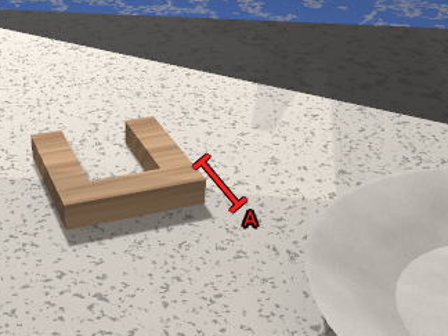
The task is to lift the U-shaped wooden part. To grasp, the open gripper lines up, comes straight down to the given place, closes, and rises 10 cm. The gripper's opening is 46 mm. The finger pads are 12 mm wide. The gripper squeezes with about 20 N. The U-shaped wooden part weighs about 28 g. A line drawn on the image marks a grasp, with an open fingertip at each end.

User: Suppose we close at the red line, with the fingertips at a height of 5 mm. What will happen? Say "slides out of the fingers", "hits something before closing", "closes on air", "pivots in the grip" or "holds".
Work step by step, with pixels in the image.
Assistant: Open fingertips: [201, 161] and [238, 204]
Way in: clear.
Between the pads: nothing. They close 5 mm to the side of it.
Answer: closes on air
